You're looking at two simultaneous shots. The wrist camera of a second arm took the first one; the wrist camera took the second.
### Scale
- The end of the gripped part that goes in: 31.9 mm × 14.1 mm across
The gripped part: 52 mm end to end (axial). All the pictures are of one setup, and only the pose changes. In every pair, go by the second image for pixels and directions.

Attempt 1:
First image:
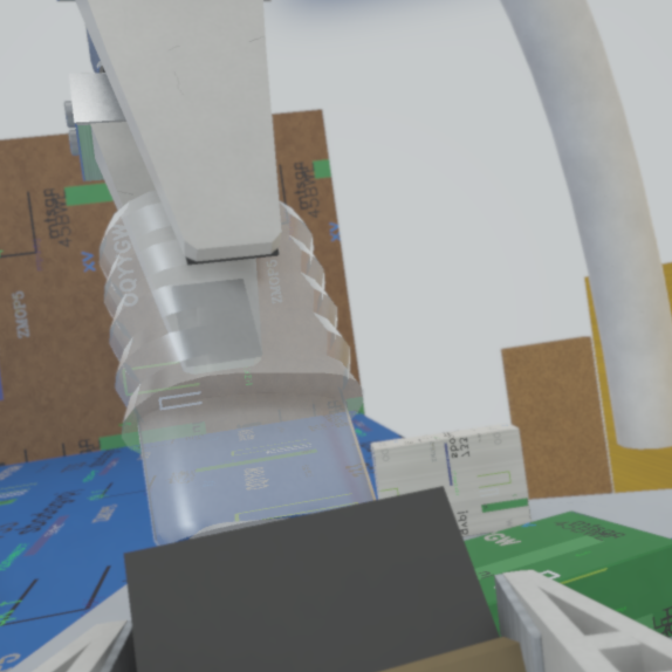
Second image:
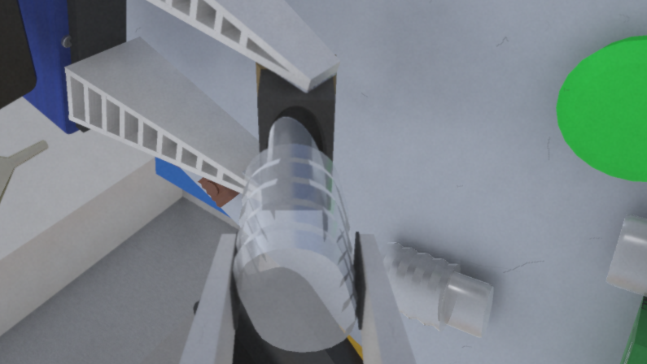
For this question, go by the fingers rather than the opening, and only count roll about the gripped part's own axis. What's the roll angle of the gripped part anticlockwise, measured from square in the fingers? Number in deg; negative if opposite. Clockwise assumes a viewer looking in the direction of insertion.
15
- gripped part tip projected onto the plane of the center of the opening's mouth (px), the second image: x=297, y=157
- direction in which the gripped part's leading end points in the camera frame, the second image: [0.00, -0.57, 0.82]

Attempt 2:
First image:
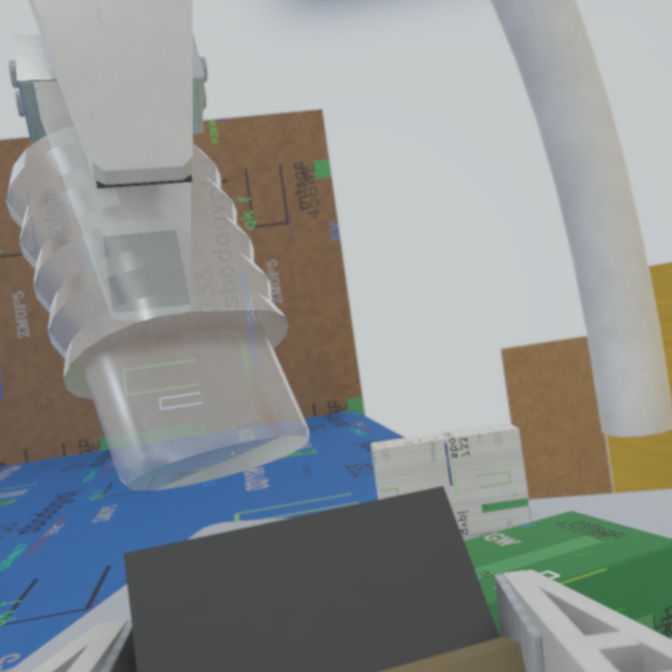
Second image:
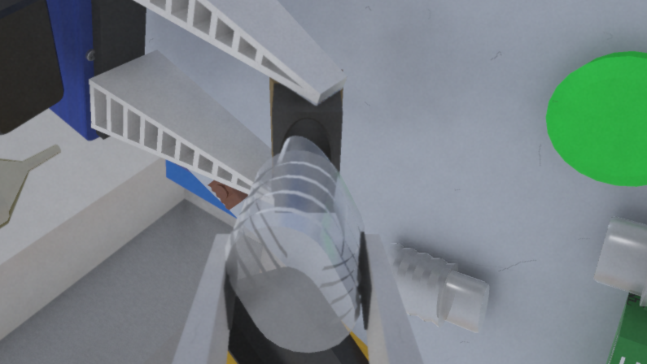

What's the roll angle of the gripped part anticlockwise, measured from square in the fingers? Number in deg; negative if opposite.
27
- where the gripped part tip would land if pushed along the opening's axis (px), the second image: x=314, y=153
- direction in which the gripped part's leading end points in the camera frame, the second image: [0.13, -0.40, 0.91]

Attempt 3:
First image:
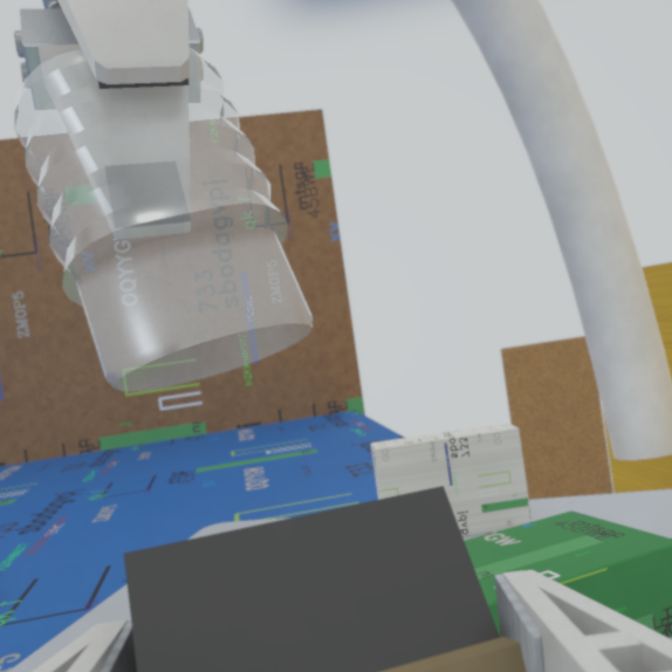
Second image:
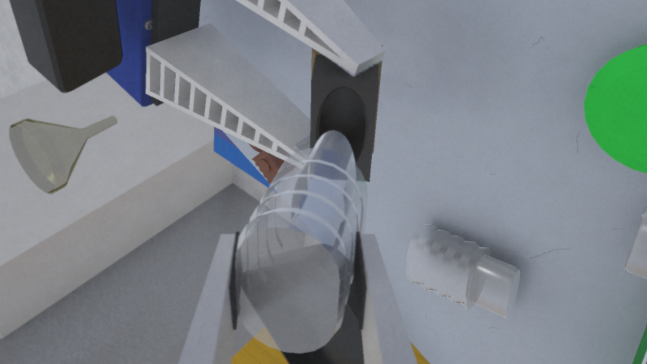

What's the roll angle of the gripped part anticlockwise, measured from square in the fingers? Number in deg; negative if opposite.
-2
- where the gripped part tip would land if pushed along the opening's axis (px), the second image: x=337, y=125
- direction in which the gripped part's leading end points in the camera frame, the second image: [0.24, -0.43, 0.87]
